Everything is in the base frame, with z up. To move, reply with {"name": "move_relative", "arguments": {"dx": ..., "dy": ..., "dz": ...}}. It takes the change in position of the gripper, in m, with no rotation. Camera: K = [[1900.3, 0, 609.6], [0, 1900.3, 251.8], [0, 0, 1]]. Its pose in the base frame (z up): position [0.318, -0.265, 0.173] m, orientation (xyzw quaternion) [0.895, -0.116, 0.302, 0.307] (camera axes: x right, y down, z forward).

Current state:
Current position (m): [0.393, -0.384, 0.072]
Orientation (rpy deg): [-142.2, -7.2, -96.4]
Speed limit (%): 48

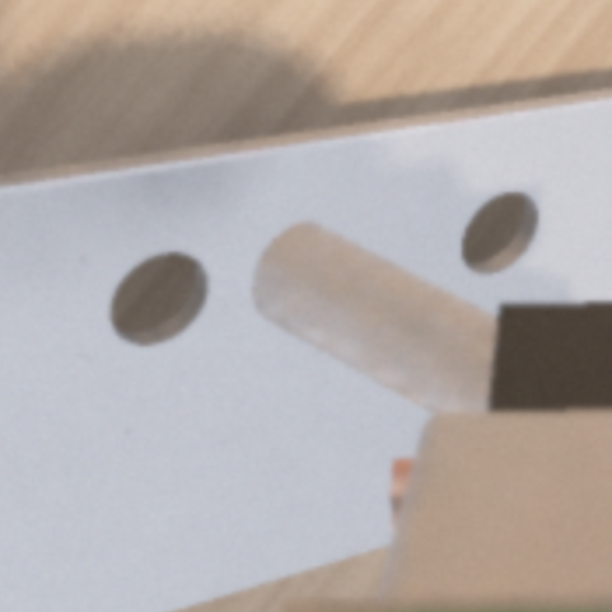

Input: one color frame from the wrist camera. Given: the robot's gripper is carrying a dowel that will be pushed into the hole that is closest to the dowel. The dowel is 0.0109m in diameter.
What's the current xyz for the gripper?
[0.393, -0.384, 0.072]
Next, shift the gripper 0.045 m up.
{"name": "move_relative", "arguments": {"dx": 0.000, "dy": 0.000, "dz": 0.045}}
